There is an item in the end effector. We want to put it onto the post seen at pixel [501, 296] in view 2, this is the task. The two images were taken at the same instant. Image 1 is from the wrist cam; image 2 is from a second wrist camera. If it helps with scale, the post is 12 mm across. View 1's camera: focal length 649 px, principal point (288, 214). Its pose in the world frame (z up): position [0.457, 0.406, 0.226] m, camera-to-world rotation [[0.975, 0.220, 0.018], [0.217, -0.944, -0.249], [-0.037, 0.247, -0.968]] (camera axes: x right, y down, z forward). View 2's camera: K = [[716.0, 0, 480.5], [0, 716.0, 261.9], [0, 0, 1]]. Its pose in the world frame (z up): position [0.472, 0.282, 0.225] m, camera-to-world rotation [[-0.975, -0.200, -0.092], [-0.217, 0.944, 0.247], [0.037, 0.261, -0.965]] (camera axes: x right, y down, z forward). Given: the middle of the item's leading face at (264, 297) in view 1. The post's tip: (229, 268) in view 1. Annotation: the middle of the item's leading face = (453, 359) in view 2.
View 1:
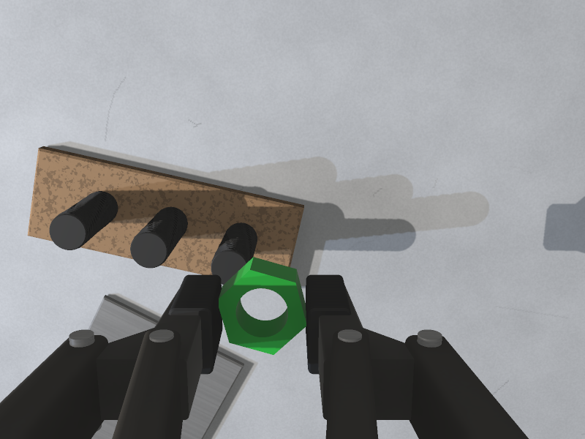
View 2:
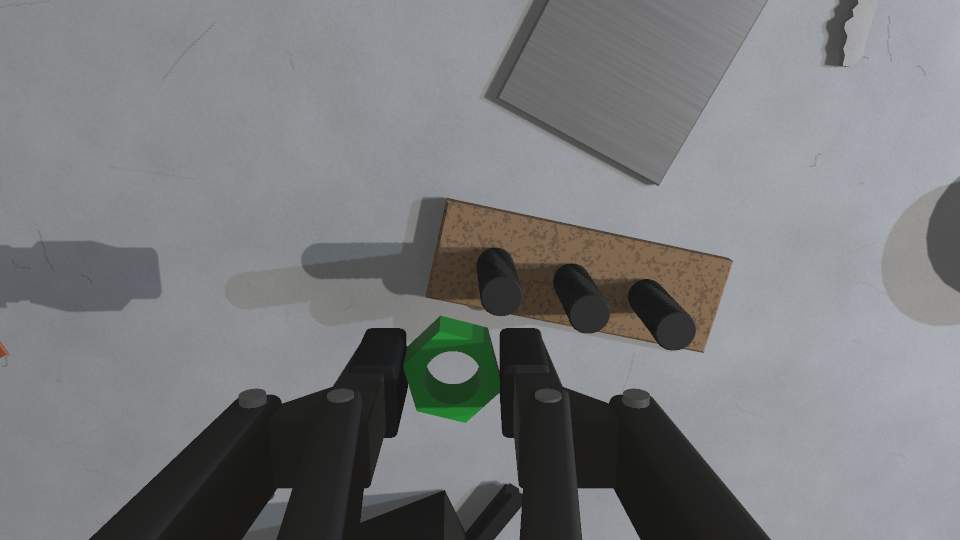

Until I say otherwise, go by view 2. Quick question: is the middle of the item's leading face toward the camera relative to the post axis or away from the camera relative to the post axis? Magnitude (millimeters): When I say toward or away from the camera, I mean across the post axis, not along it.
Away, 2.8 mm
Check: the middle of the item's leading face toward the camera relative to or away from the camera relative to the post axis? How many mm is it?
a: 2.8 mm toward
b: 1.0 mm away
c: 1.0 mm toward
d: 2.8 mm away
d
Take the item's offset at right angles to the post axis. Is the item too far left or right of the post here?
left
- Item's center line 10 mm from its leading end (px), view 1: (262, 312)
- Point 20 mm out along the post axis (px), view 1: (220, 292)
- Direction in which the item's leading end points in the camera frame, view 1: [0.03, -0.24, 0.97]
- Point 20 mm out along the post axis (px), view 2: (506, 321)
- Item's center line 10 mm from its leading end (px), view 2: (452, 377)
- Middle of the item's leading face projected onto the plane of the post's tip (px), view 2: (453, 311)
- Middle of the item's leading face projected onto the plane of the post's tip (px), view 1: (273, 256)
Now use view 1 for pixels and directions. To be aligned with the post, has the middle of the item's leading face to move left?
Yes
